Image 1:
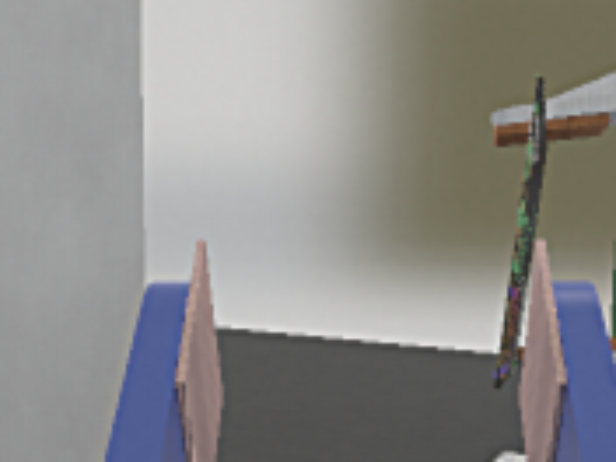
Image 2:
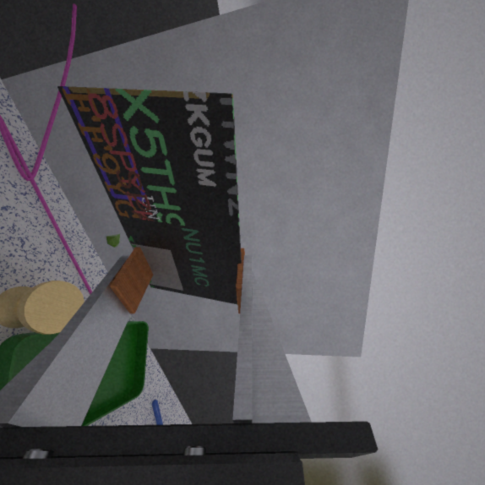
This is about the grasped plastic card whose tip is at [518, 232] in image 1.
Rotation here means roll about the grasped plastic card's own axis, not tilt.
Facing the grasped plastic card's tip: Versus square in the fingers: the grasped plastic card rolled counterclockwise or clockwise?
clockwise
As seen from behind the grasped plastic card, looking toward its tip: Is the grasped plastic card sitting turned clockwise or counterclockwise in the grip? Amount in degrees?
counterclockwise, 13.8 deg
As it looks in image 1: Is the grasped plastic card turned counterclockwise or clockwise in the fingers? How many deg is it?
clockwise, 13.8 deg
